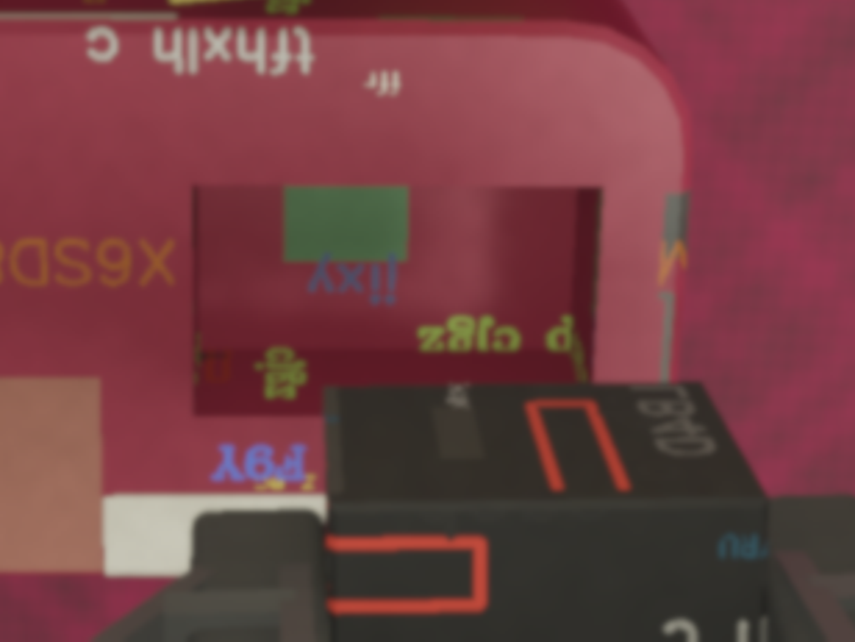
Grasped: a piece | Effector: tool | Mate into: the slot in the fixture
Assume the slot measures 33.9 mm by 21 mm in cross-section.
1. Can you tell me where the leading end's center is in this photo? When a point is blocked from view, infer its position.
[511, 479]
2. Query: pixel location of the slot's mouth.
[395, 303]
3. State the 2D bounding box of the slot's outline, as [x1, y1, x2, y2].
[191, 185, 604, 416]
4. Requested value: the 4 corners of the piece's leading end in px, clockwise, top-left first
[329, 389], [693, 384], [690, 567], [331, 572]
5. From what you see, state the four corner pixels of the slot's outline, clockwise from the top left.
[191, 185], [604, 186], [591, 416], [193, 416]
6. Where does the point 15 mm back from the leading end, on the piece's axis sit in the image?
[537, 574]
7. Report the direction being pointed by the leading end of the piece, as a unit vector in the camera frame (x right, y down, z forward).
[-0.01, -0.15, 0.99]
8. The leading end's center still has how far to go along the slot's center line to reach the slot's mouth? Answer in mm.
16 mm
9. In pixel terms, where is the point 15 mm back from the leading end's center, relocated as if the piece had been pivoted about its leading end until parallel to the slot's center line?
[539, 597]
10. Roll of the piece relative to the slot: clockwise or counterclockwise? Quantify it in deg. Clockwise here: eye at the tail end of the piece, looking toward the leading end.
1.2° counterclockwise
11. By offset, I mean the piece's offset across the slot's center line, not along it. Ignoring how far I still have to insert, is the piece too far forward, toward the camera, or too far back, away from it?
It's too far back.
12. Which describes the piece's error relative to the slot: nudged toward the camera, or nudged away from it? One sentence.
It's nudged away from the camera.
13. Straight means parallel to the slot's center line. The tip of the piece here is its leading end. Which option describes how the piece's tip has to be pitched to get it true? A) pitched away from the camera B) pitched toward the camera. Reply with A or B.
B
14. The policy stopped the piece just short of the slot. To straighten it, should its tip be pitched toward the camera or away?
Its tip should be pitched toward the camera.
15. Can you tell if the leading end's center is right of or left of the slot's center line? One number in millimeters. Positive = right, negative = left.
6
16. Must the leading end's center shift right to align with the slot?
no
